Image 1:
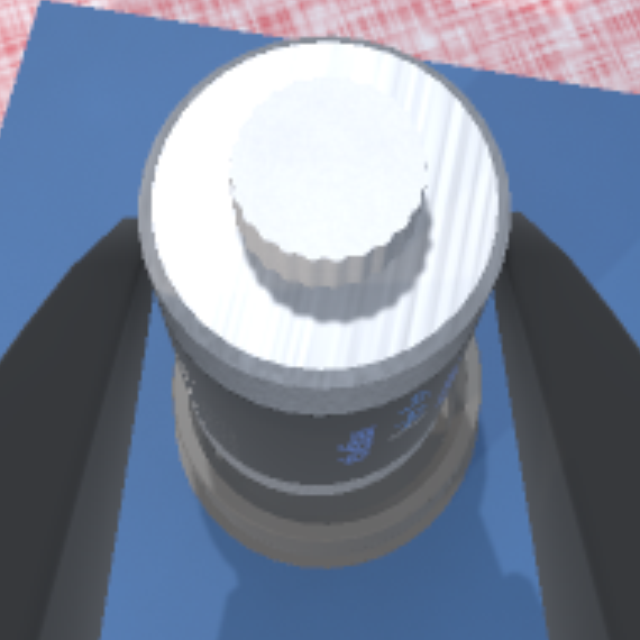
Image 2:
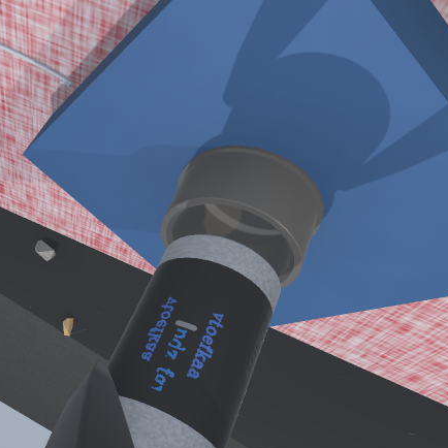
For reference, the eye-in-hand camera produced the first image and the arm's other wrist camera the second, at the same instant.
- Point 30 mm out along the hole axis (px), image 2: (204, 304)
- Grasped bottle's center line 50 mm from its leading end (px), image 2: (179, 370)
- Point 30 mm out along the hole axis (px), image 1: (329, 341)
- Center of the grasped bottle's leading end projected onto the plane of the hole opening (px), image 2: (229, 253)
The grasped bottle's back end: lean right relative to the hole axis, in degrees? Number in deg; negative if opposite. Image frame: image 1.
1
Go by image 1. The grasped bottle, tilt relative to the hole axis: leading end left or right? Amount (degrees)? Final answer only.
Left, 1 degree
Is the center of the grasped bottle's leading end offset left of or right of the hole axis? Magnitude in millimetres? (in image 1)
Left, 2 mm
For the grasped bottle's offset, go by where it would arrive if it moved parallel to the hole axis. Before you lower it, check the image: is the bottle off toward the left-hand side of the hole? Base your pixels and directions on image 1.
Yes
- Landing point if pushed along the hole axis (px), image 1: (320, 375)
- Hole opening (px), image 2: (226, 250)
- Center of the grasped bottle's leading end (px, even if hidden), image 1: (319, 362)
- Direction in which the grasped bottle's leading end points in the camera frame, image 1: [-0.11, 0.44, 0.89]
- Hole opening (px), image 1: (328, 378)
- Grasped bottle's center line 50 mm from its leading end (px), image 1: (323, 290)
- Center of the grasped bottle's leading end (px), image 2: (221, 272)
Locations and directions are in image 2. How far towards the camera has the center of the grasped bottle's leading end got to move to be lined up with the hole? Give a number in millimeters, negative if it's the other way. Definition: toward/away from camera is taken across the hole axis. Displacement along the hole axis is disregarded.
1
